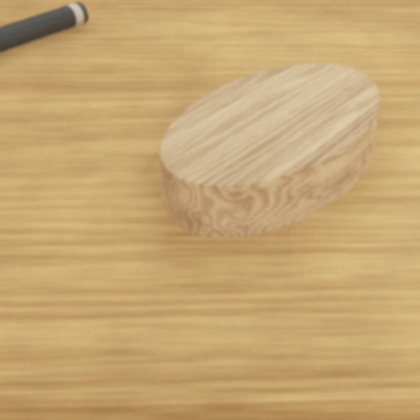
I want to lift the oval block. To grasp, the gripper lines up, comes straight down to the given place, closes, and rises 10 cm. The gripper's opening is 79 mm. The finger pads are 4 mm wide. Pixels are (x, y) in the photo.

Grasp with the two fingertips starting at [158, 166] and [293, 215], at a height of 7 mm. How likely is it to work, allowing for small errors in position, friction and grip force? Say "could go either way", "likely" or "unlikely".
could go either way
